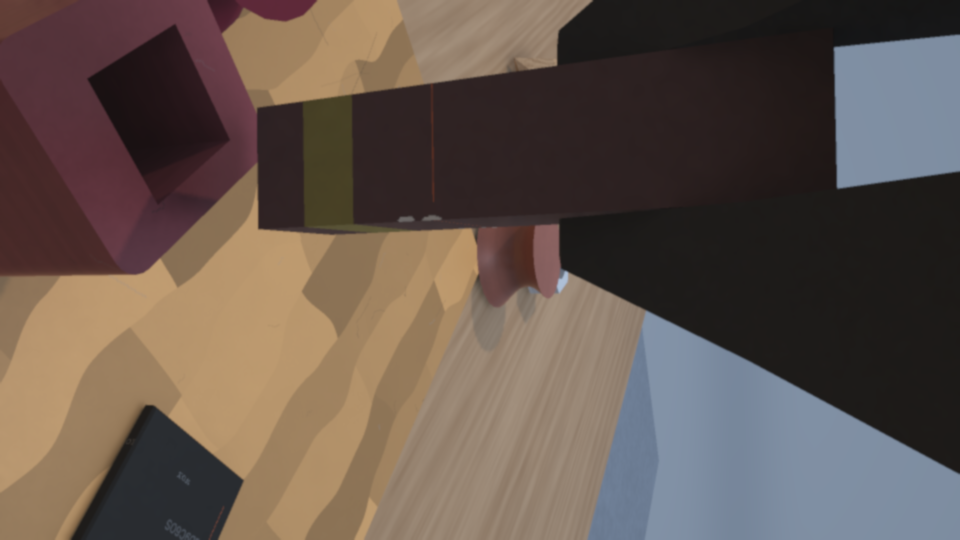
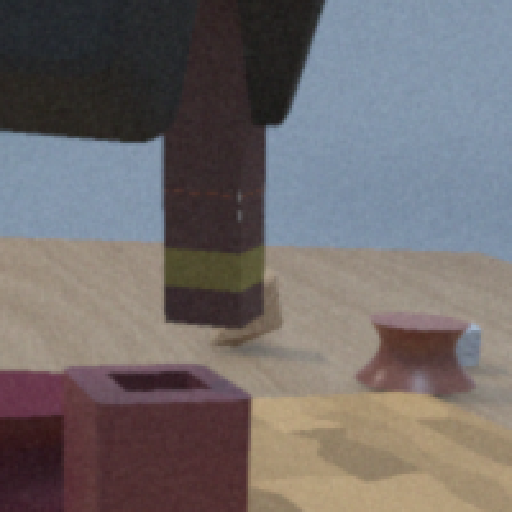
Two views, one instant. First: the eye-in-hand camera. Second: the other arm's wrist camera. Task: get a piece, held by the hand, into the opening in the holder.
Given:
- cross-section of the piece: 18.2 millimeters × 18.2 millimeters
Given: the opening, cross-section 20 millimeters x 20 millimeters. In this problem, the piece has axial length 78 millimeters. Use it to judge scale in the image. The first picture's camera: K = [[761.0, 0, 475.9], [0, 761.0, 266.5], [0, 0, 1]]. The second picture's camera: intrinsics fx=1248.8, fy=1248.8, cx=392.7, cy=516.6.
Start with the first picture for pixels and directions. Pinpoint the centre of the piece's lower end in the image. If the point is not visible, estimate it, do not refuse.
(296, 175)

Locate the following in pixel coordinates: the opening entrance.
(166, 112)

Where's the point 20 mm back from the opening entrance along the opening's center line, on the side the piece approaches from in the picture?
(276, 99)

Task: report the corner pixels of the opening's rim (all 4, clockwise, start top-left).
(87, 78), (175, 23), (230, 140), (157, 205)

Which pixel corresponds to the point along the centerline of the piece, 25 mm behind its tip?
(433, 163)

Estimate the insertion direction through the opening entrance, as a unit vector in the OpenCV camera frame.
[-0.92, 0.01, 0.38]

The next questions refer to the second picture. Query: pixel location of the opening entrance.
(158, 381)

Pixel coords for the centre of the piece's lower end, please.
(215, 318)

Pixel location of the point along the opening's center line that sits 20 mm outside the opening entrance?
(159, 294)

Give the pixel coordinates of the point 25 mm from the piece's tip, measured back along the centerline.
(215, 210)

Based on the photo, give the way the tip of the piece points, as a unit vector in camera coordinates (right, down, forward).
[-0.05, 0.93, 0.35]

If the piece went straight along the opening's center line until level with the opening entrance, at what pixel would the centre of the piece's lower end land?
(213, 374)

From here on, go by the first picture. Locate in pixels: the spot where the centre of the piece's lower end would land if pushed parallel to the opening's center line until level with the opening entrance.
(229, 180)

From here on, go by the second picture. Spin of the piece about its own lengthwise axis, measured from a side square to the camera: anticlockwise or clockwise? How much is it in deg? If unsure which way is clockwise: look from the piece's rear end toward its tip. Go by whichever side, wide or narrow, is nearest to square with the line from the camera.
19.4 degrees clockwise

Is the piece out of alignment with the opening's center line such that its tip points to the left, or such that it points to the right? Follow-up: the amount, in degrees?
1.3 degrees right

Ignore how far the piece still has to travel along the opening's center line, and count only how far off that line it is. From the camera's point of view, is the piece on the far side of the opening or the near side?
The far side

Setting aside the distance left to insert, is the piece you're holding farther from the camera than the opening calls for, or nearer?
Farther

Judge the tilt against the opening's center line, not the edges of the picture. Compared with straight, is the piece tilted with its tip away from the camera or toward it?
It's tilted with its tip away from the camera.

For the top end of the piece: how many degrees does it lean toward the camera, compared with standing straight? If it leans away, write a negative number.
+2.6°
